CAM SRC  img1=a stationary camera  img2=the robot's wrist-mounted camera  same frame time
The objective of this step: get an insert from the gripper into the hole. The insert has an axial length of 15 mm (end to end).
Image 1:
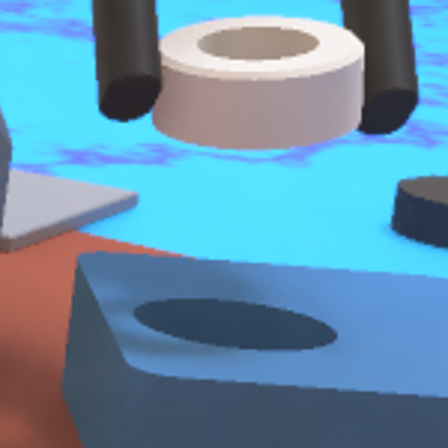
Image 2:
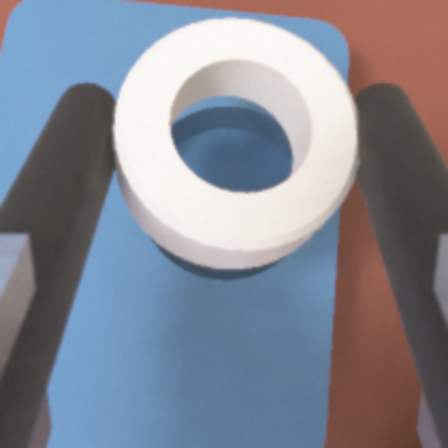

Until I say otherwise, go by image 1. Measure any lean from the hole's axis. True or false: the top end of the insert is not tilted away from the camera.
True
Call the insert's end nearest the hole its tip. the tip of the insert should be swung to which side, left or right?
left
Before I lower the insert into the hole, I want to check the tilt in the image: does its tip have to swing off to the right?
No
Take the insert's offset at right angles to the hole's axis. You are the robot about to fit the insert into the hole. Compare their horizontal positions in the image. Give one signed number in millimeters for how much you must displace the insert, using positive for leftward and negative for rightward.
-1.5 mm
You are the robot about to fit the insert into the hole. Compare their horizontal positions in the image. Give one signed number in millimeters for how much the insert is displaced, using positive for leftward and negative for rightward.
+1.5 mm
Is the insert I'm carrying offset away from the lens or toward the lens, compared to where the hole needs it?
It's offset away from the lens.
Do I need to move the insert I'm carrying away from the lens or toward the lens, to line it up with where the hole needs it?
I need to move it toward the lens.
